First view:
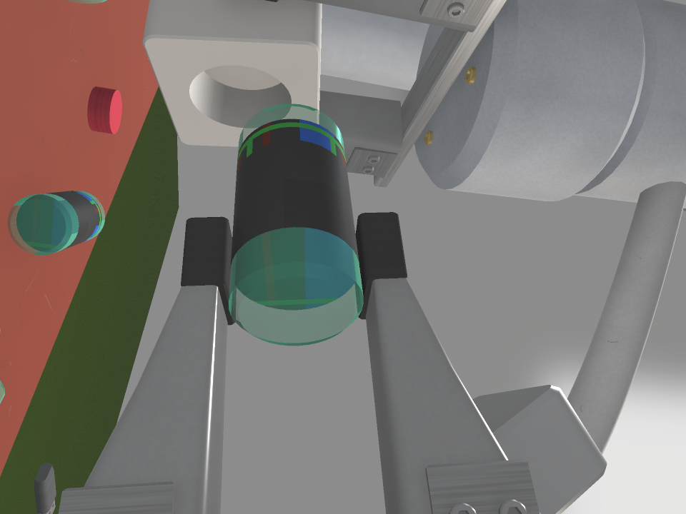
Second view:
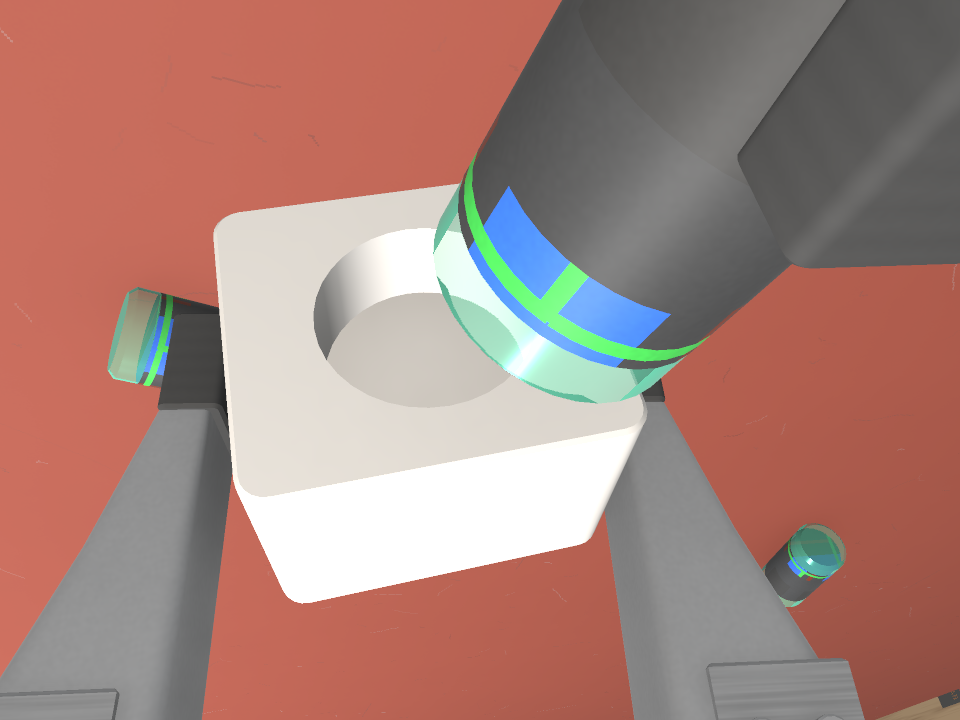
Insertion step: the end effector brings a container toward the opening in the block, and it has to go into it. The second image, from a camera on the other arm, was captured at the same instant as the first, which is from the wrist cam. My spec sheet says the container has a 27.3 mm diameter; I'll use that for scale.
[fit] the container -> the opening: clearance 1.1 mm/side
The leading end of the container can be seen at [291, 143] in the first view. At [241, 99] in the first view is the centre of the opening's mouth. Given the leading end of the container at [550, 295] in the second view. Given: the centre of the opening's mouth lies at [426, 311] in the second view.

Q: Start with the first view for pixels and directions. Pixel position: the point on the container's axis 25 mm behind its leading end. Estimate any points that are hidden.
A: [293, 209]
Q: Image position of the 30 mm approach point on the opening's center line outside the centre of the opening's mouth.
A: [233, 190]
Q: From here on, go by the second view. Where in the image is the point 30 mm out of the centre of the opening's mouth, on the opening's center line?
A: [426, 133]
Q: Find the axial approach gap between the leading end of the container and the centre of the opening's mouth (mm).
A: 21
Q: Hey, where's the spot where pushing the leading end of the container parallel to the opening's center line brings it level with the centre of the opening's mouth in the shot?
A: [529, 399]
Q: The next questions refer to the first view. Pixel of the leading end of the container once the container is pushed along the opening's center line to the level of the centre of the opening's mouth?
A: [294, 79]
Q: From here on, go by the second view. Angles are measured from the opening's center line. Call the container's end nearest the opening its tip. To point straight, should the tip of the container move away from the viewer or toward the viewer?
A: away
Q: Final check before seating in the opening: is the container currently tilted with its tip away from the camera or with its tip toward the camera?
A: It is tilted with its tip 2° toward the camera.
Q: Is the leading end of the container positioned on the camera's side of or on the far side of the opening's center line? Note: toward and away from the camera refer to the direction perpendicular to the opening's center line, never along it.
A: Camera's side
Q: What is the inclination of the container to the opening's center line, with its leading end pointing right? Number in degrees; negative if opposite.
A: -20
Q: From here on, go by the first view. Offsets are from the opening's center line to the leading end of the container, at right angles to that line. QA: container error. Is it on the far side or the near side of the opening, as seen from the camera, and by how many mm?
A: Near side, 12 mm
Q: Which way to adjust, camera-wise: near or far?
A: Far.
